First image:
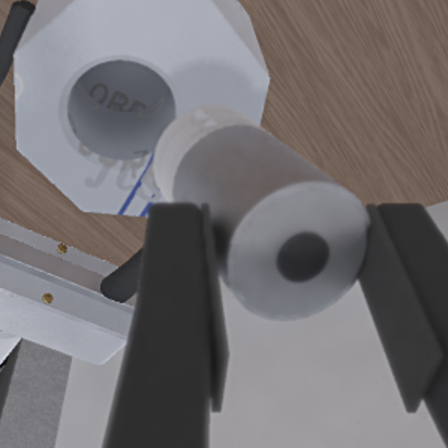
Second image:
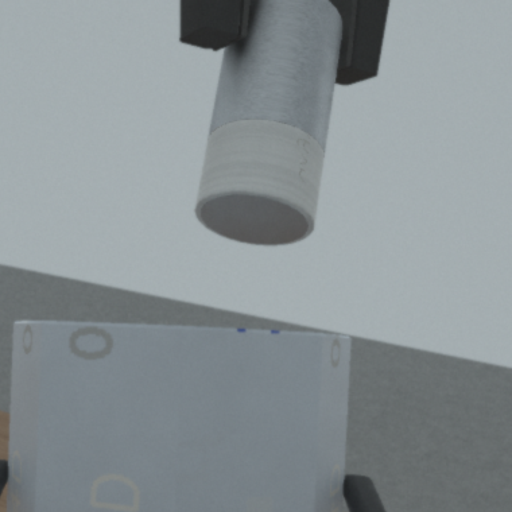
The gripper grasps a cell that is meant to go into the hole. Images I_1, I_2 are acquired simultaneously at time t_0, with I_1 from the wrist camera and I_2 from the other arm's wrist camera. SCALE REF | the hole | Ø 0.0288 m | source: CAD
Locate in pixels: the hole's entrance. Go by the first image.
(121, 116)
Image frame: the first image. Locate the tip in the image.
(207, 159)
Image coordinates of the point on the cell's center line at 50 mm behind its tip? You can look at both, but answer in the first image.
(301, 256)
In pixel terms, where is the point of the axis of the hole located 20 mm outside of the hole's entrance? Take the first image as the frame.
(117, 153)
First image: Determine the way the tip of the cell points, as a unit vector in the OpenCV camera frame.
[-0.22, -0.44, 0.87]
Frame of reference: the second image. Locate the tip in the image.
(253, 221)
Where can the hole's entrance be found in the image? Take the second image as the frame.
(163, 327)
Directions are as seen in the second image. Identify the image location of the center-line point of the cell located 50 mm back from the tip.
(286, 24)
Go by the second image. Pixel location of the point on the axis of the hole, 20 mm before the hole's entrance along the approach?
(167, 228)
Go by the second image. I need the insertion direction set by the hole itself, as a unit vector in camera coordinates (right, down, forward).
[-0.04, 1.00, 0.03]
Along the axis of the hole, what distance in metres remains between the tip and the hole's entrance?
0.0238 m
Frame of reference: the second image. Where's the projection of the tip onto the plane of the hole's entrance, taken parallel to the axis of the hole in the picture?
(248, 331)
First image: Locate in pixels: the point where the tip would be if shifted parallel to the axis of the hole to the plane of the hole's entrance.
(201, 114)
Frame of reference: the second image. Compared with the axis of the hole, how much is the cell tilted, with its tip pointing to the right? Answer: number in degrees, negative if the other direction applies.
-6.9
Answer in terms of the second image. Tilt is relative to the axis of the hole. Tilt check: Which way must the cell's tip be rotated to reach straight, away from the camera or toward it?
The tip must be rotated 16.2° away from the camera.
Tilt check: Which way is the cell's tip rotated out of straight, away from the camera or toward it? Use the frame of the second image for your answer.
The tip is rotated 16.2° toward the camera.
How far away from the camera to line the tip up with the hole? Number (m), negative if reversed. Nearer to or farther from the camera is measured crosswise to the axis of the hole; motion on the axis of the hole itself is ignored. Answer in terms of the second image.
-0.0110
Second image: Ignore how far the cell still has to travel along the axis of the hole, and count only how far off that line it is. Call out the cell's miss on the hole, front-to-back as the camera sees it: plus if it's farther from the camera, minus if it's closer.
+11.0 mm
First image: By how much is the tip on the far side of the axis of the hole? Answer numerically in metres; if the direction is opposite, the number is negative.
-0.0001
